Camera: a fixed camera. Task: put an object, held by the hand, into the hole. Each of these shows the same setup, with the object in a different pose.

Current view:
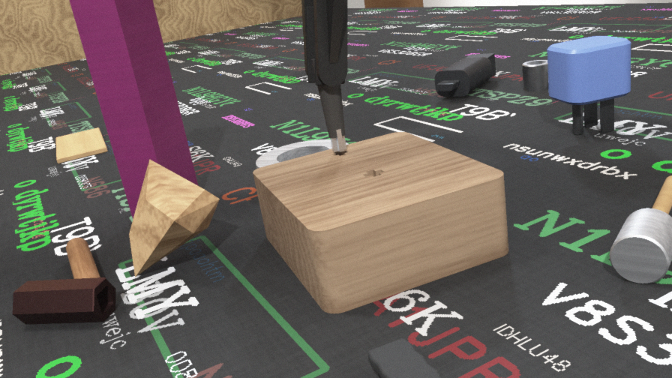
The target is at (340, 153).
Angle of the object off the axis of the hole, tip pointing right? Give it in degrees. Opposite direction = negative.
0
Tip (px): (339, 150)
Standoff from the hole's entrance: 1 mm

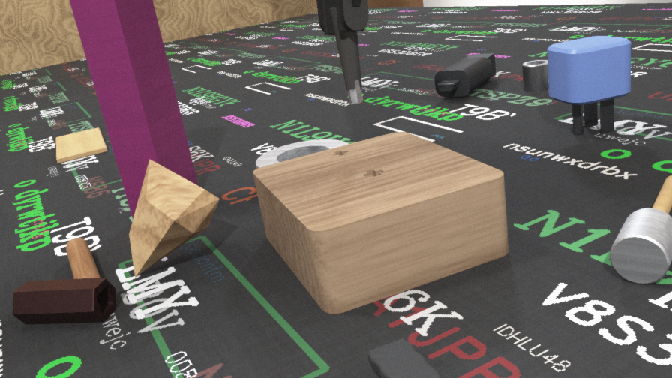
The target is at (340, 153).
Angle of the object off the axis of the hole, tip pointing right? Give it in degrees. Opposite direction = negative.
0
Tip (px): (356, 102)
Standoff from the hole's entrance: 17 mm

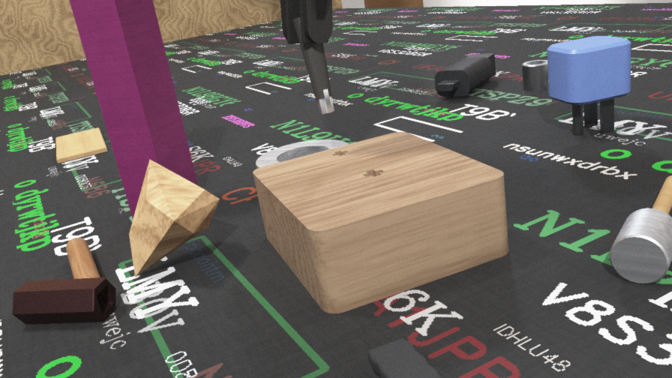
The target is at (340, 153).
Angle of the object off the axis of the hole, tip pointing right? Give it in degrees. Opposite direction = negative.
+4
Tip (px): (327, 112)
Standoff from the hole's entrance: 16 mm

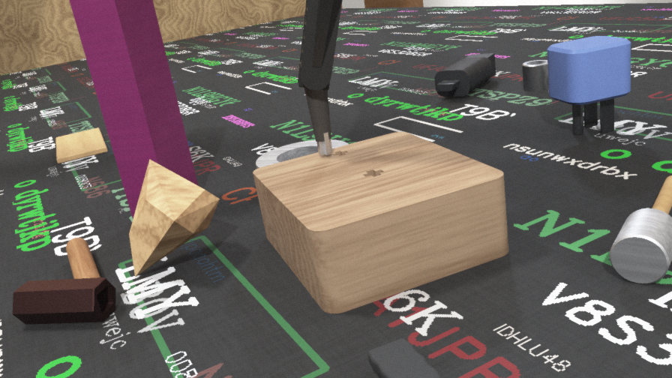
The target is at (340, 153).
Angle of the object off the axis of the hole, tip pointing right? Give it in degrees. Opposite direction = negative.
-1
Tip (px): (325, 153)
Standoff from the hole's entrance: 1 mm

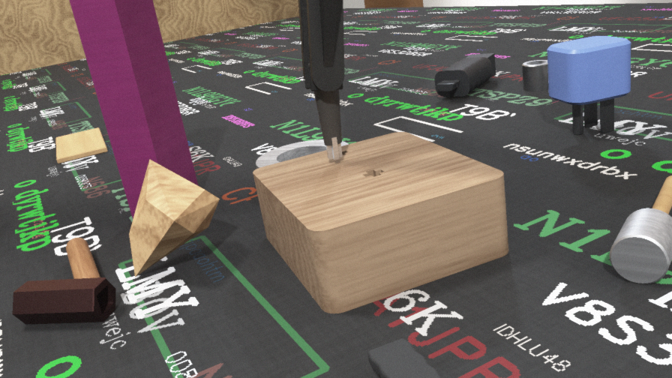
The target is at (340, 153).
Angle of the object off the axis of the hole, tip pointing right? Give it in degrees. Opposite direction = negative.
-2
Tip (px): (335, 157)
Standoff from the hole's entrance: 2 mm

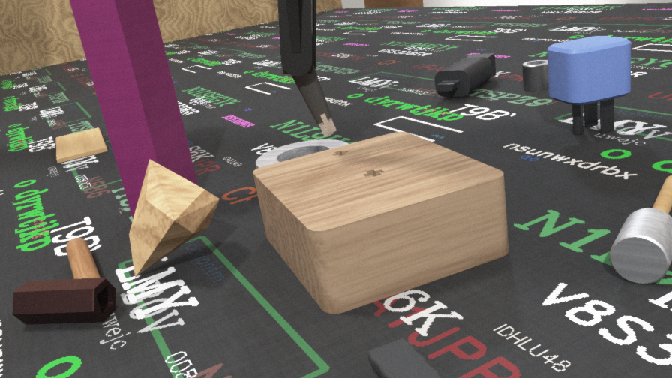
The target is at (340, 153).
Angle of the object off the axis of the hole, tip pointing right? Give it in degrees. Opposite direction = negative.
+14
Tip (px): (330, 133)
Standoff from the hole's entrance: 8 mm

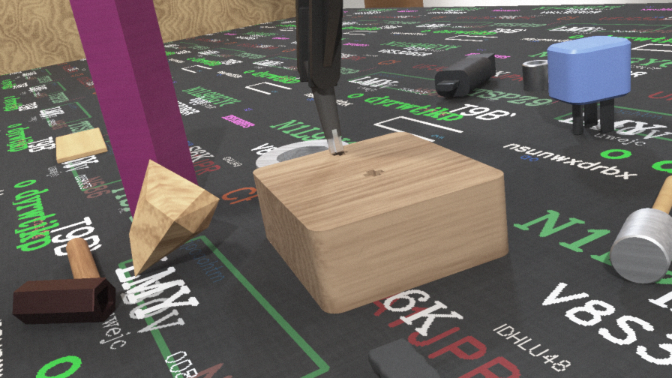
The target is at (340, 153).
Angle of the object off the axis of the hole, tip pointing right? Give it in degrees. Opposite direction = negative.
+3
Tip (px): (336, 151)
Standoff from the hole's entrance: 1 mm

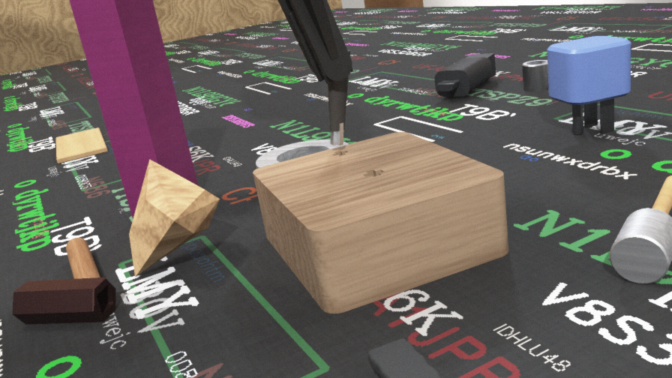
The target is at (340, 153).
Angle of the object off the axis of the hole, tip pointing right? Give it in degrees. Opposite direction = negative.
-10
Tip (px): (336, 143)
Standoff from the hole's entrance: 3 mm
